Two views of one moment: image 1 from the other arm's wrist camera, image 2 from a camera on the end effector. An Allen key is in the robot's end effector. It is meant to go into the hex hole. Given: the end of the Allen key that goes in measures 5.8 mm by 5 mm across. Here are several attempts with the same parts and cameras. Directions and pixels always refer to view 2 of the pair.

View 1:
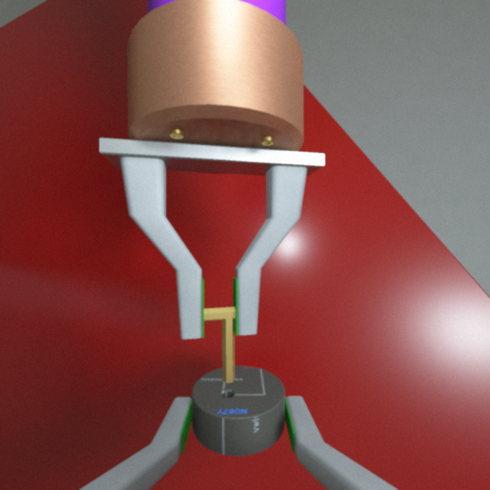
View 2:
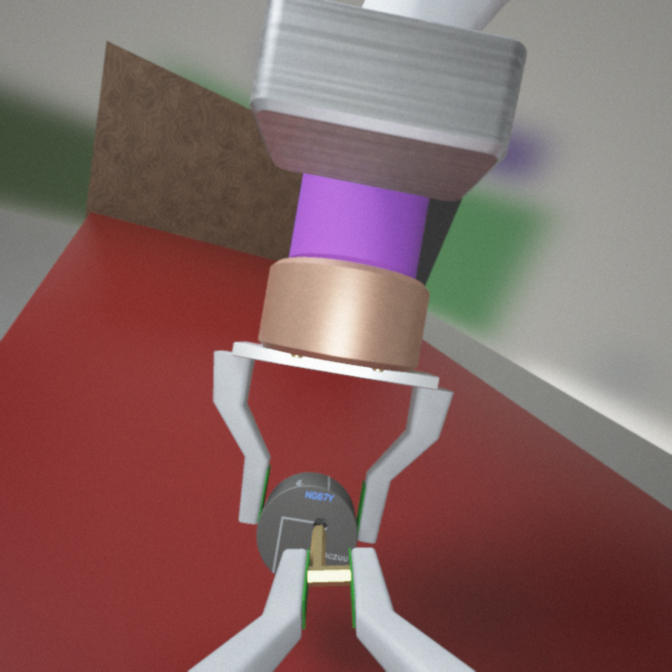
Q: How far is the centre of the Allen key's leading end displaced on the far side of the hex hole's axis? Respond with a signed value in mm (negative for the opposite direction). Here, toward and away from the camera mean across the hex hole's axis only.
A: -1.6
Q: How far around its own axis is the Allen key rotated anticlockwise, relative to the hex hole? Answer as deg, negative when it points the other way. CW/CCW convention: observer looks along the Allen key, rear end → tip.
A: +10
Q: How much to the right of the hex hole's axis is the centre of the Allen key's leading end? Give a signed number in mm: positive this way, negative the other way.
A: -0.3
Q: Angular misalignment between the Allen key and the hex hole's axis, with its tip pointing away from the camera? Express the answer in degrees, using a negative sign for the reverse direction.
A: +3
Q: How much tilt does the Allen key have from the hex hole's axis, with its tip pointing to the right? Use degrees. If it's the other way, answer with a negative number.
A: 0

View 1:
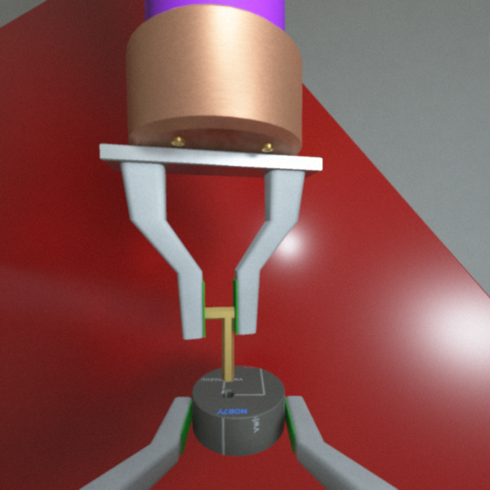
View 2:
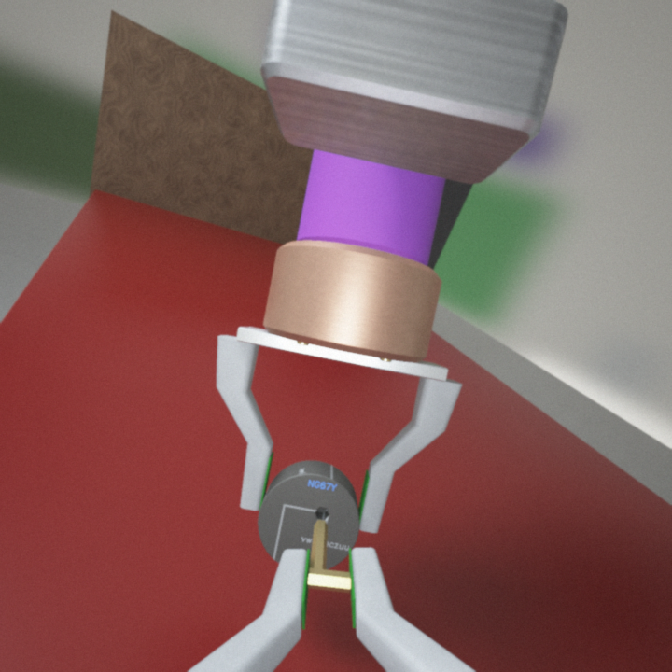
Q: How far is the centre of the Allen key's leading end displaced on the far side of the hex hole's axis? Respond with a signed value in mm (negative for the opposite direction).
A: +1.5
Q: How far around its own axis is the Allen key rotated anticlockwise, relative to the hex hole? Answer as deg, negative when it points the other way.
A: +4
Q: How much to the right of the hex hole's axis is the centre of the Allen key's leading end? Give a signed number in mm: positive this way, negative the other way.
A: -0.2
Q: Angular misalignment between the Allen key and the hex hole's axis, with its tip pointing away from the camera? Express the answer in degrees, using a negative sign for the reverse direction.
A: -1
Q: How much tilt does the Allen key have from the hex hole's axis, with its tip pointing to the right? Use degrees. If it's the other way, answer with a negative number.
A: 0

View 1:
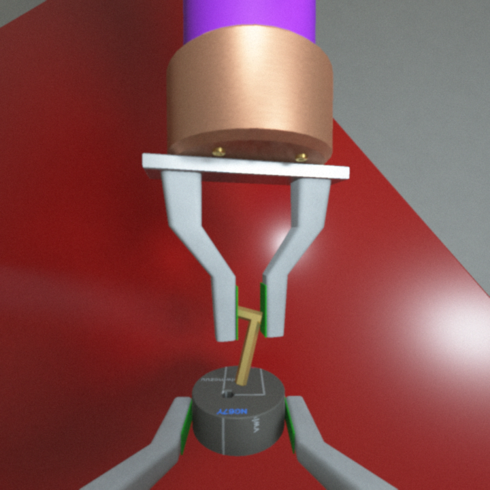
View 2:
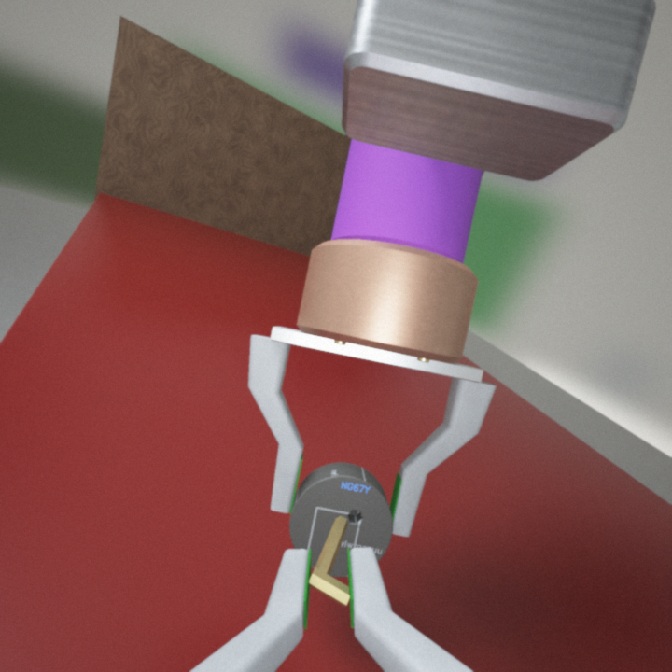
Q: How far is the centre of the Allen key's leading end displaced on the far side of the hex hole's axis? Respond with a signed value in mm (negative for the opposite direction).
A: -1.0
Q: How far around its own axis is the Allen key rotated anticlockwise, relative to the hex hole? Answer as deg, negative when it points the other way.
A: -11
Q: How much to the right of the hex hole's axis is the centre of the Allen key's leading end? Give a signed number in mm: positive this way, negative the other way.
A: -5.7
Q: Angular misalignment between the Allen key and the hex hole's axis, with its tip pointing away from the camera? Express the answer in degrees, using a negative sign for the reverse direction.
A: -6
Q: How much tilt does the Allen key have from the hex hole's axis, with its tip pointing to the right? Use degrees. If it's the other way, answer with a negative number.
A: +16

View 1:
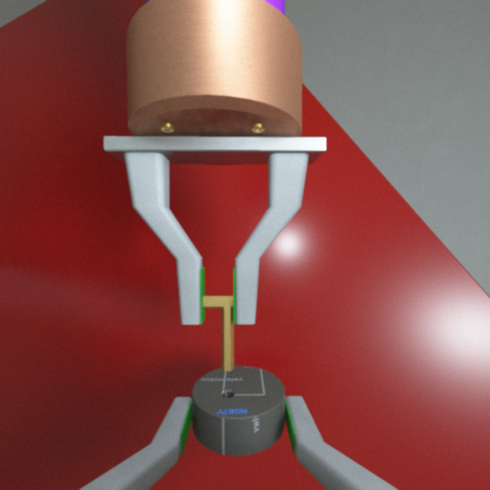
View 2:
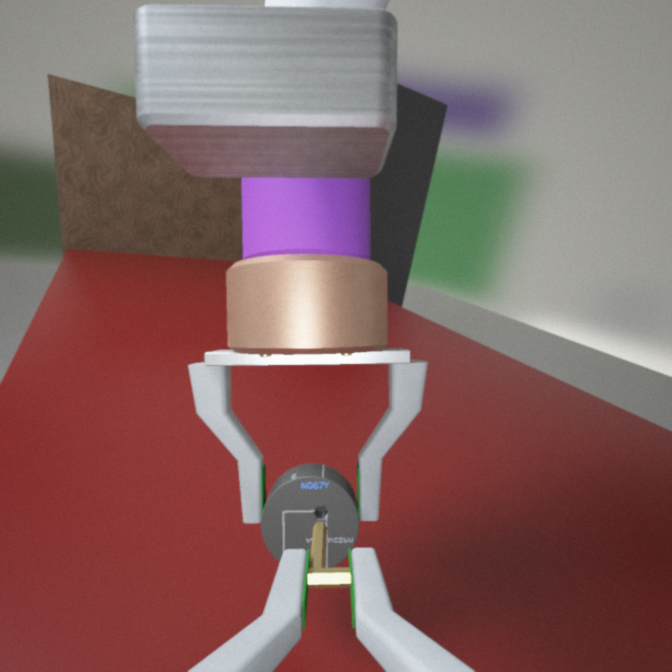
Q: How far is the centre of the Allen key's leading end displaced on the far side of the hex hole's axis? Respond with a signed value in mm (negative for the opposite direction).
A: 0.0
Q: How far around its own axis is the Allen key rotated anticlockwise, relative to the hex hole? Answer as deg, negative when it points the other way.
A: 0
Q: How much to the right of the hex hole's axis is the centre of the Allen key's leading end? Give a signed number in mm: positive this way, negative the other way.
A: 0.0
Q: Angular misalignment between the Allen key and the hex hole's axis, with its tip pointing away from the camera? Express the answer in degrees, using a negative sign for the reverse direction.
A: 0
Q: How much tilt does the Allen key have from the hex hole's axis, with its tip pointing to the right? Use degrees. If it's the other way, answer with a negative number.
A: 0

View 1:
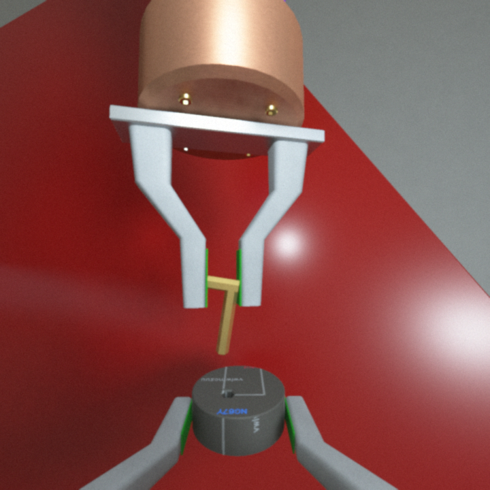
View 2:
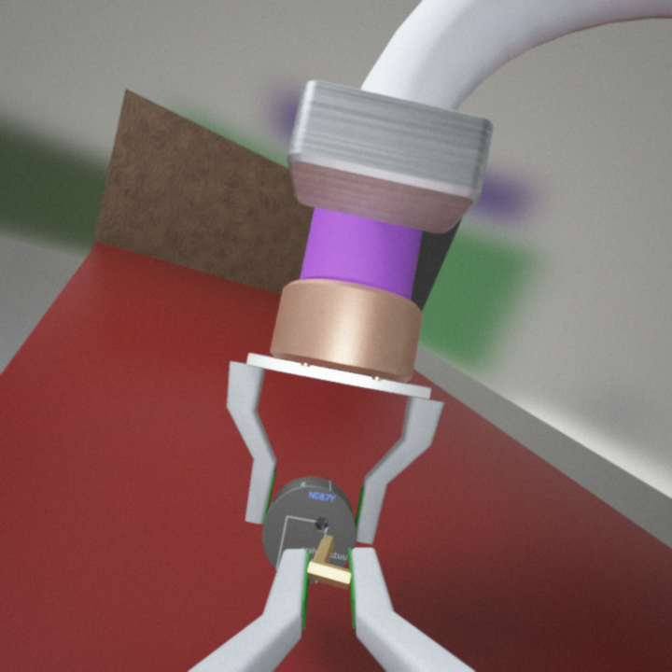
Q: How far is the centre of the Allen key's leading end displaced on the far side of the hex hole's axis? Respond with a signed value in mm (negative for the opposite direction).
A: -1.5
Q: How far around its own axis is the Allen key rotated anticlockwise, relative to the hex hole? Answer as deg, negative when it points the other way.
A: -1
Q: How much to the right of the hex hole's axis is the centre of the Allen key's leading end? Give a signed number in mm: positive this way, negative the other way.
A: +2.9
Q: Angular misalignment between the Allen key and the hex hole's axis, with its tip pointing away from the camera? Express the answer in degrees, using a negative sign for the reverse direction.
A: +8
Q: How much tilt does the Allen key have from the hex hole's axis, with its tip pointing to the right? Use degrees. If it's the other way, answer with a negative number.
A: +7
